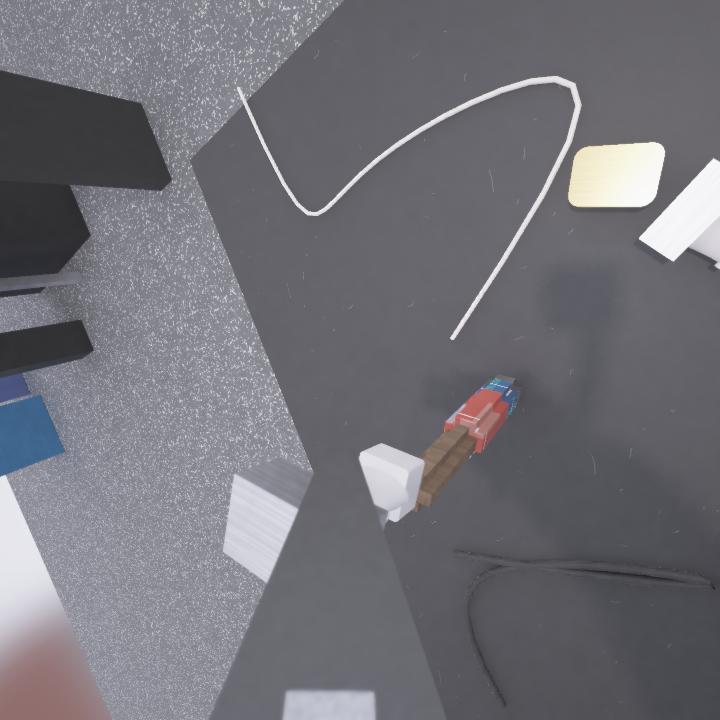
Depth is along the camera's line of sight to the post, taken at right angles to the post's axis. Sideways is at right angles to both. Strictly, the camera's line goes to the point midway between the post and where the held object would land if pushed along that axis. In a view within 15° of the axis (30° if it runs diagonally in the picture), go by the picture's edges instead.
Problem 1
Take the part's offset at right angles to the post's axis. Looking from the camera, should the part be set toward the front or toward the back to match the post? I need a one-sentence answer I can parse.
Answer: It should be set toward the back.
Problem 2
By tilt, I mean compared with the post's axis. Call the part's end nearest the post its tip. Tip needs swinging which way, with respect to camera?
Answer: Toward the camera.
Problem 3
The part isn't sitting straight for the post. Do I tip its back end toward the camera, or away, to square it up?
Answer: Away
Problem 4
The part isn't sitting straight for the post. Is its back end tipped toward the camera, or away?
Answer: Toward
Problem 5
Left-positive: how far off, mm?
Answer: 10 mm
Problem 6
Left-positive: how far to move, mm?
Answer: -10 mm
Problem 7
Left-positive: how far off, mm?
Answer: 10 mm
